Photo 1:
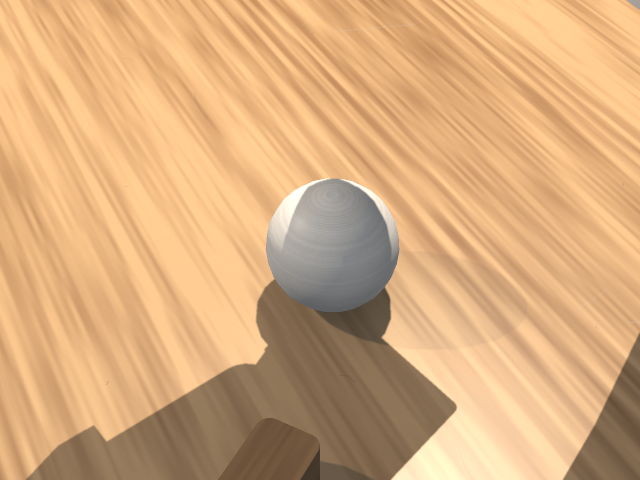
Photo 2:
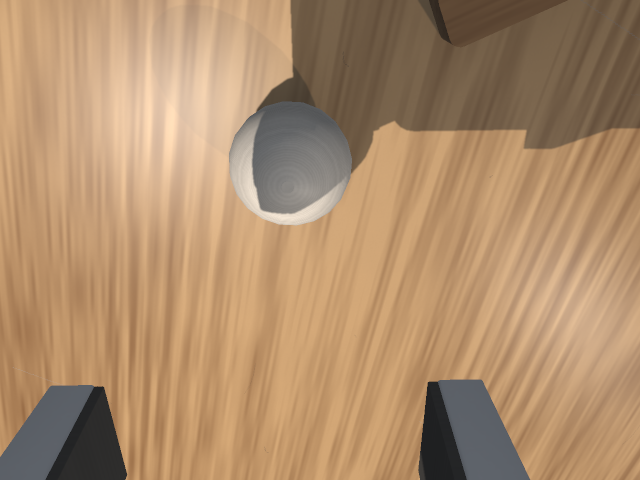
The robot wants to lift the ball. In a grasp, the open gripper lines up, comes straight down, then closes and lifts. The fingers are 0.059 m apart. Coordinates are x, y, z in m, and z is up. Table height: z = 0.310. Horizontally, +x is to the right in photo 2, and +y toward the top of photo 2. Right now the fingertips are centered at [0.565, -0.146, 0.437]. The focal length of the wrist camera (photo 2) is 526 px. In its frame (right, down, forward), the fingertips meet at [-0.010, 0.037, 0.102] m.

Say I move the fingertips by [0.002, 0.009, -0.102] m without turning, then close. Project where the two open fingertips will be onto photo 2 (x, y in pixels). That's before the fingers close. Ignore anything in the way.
[213, 189] and [378, 187]

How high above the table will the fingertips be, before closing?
0.025 m

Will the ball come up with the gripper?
Yes.
